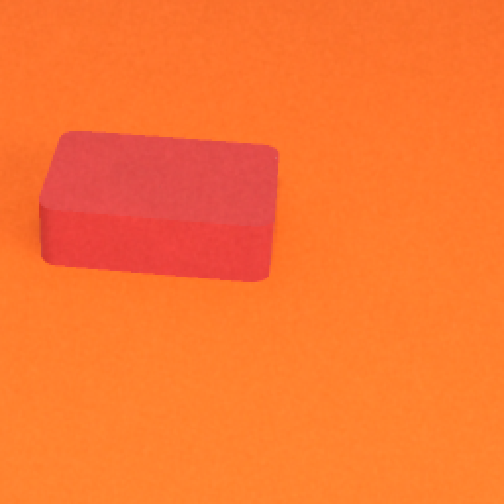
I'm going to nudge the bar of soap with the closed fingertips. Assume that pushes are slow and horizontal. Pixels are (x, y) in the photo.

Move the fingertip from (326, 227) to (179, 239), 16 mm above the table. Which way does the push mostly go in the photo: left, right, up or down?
left

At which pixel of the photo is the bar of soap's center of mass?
(161, 203)

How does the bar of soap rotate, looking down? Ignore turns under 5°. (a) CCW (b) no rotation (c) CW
c
